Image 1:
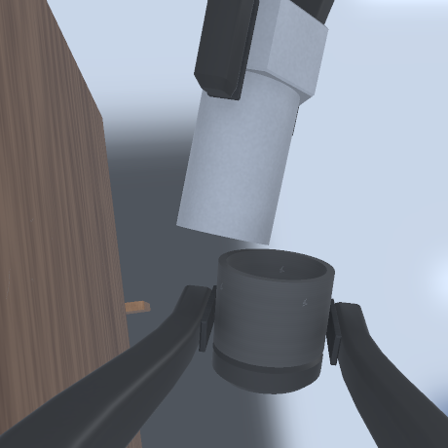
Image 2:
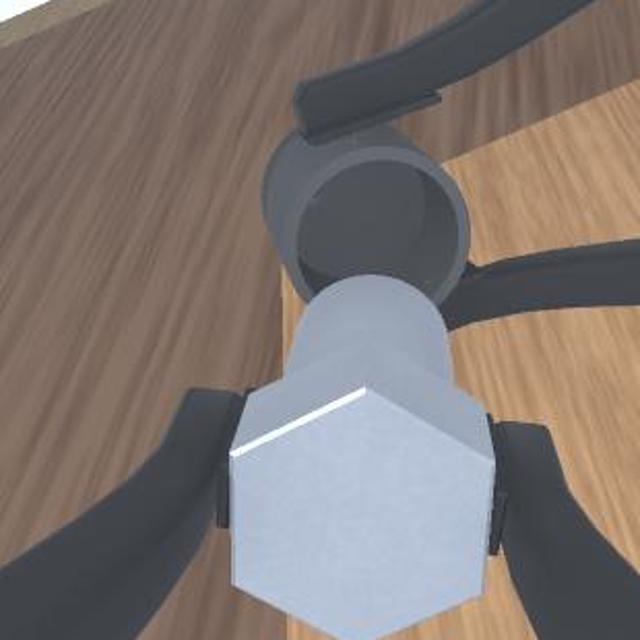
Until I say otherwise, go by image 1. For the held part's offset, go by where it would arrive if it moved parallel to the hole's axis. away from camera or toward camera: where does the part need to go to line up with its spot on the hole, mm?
toward camera, 6.9 mm
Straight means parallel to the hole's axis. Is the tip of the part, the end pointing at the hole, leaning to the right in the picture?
No
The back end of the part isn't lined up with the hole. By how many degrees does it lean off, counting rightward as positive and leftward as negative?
+6.9°
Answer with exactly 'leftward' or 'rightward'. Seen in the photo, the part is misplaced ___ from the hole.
leftward
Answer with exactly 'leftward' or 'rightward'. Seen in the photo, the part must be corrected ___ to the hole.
rightward
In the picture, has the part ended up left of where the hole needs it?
Yes
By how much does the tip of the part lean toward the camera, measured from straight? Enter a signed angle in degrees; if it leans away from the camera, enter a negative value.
12.0°
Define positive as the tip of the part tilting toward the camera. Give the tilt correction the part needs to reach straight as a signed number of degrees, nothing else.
-12.0
